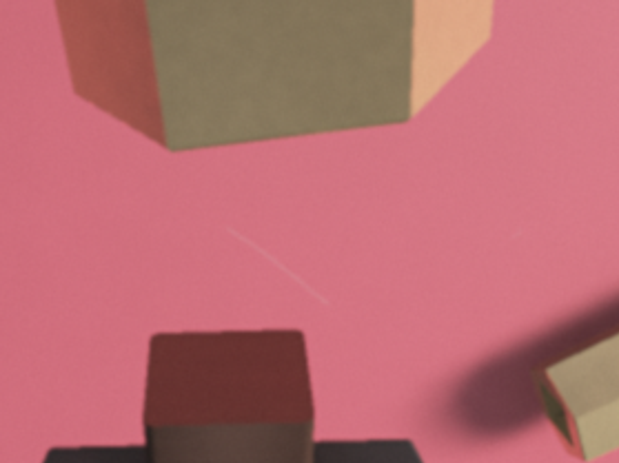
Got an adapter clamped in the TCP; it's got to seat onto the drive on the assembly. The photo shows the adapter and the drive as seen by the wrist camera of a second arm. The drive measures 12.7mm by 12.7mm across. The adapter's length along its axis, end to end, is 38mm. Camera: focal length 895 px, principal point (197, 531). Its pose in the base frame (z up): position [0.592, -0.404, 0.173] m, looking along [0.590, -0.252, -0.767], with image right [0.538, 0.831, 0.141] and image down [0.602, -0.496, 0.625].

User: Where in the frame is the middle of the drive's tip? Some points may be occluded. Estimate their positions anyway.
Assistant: (227, 374)

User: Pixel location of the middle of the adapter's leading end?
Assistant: (277, 70)

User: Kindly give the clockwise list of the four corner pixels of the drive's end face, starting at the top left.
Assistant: (150, 332), (303, 328), (316, 422), (141, 426)

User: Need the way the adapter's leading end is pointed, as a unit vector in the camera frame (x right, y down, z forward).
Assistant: [0.13, 0.71, 0.69]

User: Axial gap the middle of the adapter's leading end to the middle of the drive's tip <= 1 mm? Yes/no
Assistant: No

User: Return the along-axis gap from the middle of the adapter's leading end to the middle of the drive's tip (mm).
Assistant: 20.8

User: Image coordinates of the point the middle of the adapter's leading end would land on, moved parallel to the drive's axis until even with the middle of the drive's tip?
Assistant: (271, 350)

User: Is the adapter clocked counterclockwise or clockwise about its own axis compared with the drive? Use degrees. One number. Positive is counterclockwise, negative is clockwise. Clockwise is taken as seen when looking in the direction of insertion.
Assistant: 0

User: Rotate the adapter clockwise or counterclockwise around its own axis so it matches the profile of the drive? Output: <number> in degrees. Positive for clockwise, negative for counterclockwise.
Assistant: 0

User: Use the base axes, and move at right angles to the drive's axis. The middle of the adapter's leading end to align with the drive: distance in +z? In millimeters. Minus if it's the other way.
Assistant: +2.5

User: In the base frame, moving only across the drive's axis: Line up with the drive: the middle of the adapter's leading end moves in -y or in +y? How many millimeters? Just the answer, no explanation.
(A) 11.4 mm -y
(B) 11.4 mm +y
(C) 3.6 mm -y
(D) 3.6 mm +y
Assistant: C

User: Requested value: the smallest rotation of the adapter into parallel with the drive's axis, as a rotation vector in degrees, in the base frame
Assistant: [0, 1, -5]

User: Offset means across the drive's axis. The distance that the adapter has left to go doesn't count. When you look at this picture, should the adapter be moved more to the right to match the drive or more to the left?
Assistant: left

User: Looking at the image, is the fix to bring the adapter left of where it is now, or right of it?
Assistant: The fix is to bring it left.

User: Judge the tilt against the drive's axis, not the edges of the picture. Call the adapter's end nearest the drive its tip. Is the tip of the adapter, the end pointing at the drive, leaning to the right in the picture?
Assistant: Yes

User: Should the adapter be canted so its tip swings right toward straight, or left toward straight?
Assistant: Left

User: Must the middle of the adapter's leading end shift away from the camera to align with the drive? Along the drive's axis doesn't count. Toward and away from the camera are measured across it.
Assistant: No

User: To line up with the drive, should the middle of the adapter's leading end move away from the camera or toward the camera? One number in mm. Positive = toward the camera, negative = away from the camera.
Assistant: +3.2

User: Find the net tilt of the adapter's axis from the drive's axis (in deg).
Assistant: 5
